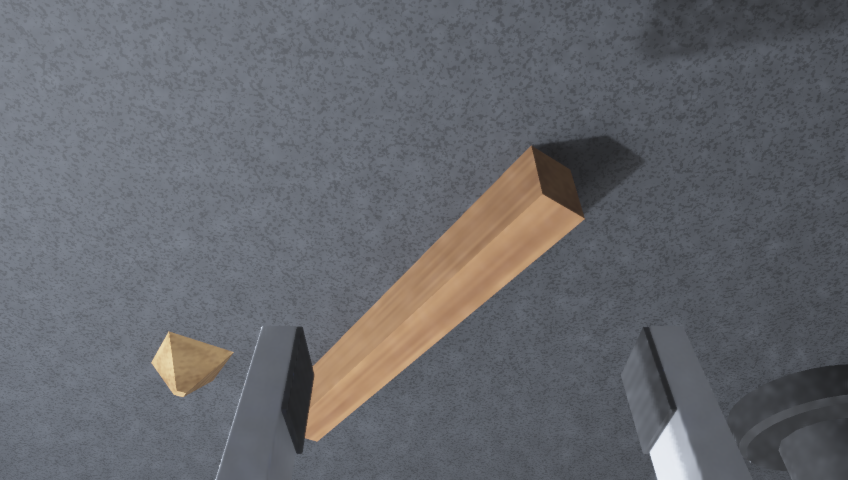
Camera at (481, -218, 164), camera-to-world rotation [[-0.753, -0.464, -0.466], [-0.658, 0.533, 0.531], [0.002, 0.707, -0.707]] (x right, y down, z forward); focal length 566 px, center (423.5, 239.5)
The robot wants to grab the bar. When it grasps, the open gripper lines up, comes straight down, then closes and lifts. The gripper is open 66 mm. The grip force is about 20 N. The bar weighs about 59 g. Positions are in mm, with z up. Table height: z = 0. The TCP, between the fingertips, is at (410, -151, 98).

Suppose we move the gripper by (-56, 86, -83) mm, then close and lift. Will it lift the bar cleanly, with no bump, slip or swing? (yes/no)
yes

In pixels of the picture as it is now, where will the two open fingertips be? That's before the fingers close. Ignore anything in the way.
(336, 323) and (487, 323)

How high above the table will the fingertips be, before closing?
15 mm
